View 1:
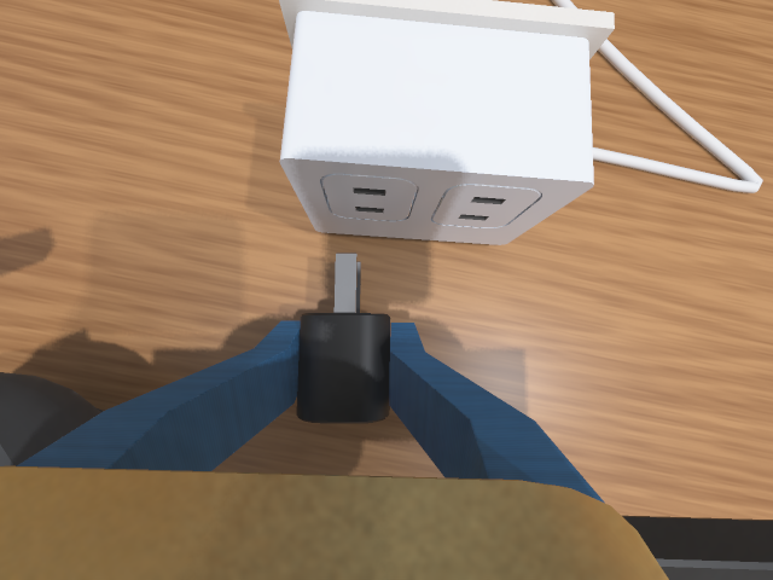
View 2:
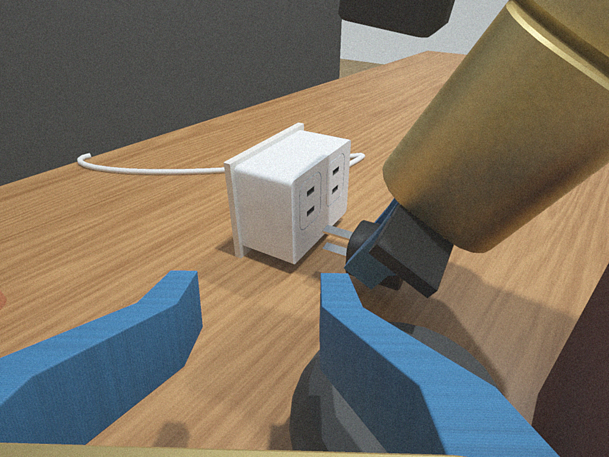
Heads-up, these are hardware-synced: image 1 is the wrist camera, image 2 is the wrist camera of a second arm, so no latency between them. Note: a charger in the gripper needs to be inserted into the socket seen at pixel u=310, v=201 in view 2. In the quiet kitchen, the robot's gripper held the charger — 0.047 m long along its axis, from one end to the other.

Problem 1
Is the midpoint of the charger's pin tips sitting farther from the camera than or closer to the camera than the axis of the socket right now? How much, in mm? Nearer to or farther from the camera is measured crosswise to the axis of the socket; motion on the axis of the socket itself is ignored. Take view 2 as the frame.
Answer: 5 mm farther
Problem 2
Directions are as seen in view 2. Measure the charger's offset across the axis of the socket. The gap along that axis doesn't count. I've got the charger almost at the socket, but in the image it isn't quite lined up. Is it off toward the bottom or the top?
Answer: bottom
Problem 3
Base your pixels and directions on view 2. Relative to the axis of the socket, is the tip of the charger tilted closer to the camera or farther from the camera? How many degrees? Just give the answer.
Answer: 3° closer
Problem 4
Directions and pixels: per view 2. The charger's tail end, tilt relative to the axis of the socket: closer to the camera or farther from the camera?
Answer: farther
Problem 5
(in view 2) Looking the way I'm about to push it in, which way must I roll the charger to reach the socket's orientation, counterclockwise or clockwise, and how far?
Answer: Clockwise, 4°.
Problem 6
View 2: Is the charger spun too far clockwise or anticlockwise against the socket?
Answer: anticlockwise
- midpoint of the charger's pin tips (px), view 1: (349, 257)
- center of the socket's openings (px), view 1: (369, 201)
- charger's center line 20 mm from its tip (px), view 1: (347, 320)
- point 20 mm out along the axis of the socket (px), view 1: (364, 272)
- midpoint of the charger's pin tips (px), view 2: (324, 237)
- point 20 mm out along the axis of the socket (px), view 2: (342, 210)
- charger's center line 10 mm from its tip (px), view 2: (340, 242)
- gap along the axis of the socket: 12 mm
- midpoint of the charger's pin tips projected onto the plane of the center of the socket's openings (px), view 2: (305, 231)
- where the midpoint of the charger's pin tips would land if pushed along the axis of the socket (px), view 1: (352, 220)
